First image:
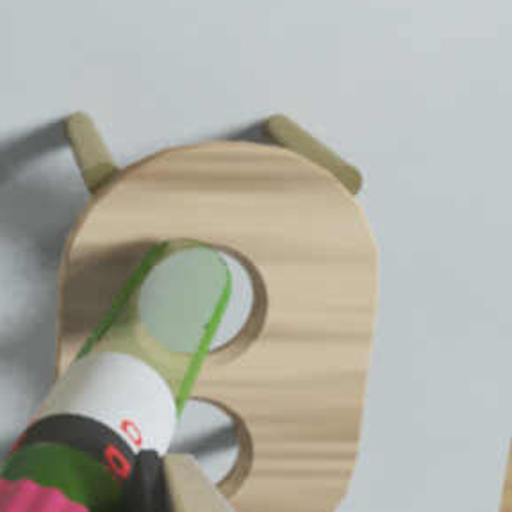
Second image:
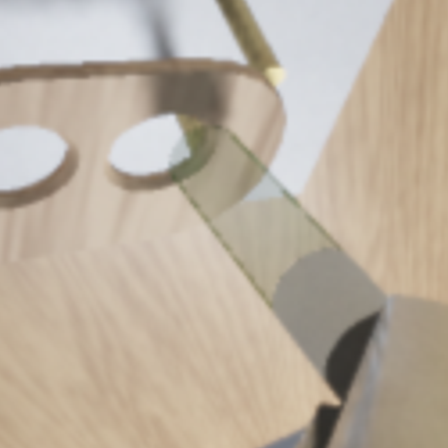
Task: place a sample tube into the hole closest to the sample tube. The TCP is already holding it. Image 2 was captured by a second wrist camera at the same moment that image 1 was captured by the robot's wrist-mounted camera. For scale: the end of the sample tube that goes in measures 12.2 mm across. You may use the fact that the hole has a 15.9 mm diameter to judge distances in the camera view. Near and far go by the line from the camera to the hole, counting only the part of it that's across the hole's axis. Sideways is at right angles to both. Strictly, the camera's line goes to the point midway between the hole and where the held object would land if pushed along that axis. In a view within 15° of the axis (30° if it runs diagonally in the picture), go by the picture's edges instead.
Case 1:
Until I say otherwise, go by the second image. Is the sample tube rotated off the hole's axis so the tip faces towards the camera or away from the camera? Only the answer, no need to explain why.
away
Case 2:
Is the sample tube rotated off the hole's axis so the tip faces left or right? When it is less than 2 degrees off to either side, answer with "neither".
left
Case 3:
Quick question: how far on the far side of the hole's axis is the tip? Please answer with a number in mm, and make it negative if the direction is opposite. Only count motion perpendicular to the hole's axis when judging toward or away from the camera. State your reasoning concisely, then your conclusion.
The second image: tip at (203, 156), hole at (161, 154)
The first image: tip at (185, 280), hole at (198, 307)
Let g be the gap along the axis, d the offset away from the second image's camera, and s the offset to the right in the second image
s ≈ 6.0 mm
In the second image it looks 2.6 mm out along the axis: 0.8 g + 0.6 d - 0.02 s = 2.6
In the first image it looks 0.3 mm across the axis (right is positive): 1.0 d + 0.08 s = 0.3
Solving: g = 3.5 mm, d = -0.2 mm
Final answer: -0.2
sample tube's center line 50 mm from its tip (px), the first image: (82, 467)
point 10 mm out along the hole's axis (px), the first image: (215, 338)
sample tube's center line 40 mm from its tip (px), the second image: (322, 297)
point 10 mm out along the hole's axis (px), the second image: (180, 202)
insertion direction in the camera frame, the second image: [-0.43, -0.73, 0.53]
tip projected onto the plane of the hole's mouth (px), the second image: (196, 140)
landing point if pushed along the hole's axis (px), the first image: (180, 270)
